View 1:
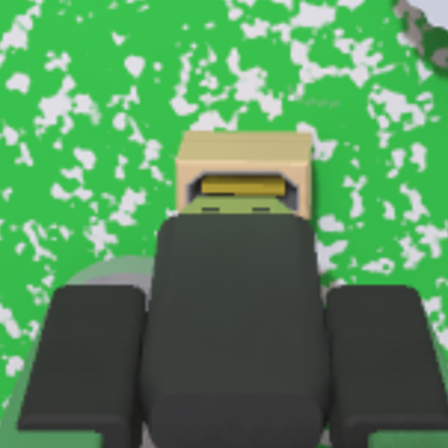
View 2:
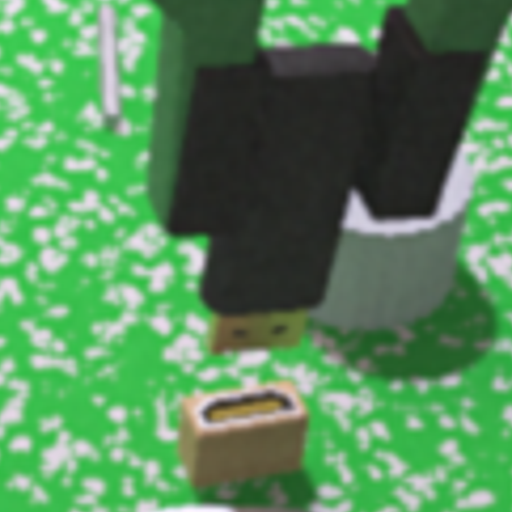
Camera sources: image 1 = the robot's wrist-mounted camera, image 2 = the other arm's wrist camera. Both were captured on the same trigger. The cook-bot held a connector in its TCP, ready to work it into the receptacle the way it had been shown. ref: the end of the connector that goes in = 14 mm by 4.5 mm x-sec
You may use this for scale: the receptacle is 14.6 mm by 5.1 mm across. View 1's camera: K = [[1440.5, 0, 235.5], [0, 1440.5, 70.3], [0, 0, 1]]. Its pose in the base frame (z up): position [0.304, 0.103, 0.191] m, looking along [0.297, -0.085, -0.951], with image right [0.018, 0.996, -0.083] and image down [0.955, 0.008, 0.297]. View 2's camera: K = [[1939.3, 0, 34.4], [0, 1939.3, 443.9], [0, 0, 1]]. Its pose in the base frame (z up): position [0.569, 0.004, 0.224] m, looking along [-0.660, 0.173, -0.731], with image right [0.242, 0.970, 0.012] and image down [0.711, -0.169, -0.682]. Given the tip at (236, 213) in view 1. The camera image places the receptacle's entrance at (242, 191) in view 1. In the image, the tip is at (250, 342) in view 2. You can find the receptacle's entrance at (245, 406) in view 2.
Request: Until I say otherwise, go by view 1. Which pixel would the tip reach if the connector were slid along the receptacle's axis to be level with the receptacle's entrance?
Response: (243, 178)
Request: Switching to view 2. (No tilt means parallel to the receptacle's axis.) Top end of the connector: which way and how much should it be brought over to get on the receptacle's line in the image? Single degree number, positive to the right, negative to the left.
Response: -4°
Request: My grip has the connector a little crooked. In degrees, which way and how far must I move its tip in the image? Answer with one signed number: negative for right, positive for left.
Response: -4°
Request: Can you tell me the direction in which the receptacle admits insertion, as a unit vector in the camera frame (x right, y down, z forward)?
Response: [-0.01, 0.68, 0.73]
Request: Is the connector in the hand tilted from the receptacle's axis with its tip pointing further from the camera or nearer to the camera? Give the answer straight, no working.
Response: nearer
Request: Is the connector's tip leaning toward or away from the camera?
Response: It's leaning toward the camera.
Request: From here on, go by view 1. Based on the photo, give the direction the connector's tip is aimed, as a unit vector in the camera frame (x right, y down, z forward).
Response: [0.00, -0.30, 0.96]
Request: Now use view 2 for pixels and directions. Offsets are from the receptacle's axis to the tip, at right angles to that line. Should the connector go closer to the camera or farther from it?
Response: Closer
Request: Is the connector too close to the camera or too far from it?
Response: Too far
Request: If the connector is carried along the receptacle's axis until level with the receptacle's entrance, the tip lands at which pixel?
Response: (242, 398)
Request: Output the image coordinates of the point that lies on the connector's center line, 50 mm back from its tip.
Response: (315, 62)
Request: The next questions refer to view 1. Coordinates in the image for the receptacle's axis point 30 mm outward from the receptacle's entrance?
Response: (221, 290)
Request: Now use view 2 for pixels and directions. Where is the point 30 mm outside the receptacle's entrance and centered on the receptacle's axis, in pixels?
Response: (265, 258)
